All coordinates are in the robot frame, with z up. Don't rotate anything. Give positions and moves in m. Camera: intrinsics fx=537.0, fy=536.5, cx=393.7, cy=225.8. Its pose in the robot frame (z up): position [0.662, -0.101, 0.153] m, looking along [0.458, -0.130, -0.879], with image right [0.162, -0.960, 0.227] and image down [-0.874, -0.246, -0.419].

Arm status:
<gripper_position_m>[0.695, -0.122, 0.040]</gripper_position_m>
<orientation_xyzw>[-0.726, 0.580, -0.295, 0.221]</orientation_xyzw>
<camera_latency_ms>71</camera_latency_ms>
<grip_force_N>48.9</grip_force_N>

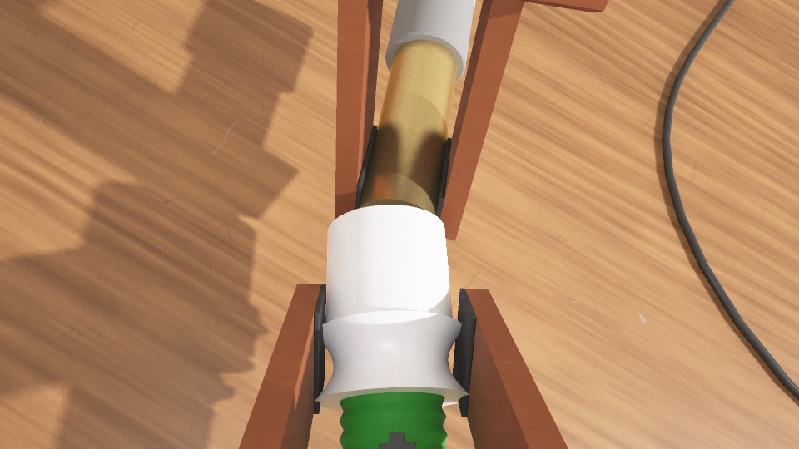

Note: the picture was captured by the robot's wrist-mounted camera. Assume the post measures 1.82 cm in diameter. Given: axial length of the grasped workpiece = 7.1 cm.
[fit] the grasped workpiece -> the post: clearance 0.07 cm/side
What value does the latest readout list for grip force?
48.9 N
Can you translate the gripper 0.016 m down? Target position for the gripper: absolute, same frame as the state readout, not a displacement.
[0.695, -0.122, 0.024]
